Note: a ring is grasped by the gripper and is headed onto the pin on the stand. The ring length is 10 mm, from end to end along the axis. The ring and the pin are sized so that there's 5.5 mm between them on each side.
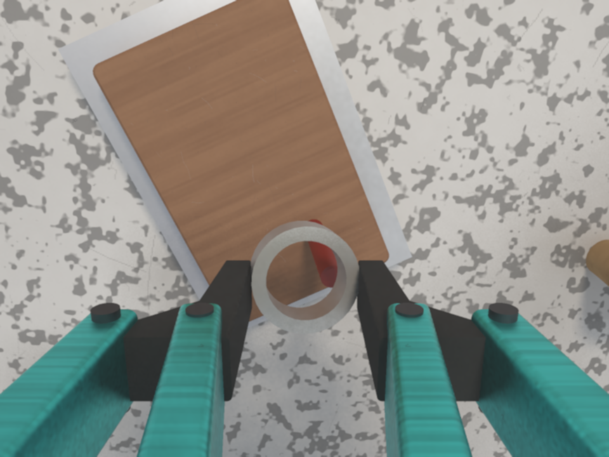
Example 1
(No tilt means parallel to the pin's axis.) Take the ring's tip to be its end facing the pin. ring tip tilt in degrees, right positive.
-5
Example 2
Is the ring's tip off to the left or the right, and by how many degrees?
The left, 5°
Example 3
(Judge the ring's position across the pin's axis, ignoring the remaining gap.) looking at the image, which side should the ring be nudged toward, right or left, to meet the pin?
right
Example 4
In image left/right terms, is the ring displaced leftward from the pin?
Yes
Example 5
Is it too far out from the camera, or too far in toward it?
Too far in toward the camera, 10 mm.
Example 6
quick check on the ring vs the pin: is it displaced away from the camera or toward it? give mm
toward the camera, 10 mm
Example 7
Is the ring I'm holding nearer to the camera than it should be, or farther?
It's nearer than it should be.
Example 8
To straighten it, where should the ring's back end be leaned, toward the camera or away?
It should be leaned away from the camera.
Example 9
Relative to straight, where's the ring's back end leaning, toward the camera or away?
It's leaning toward the camera.
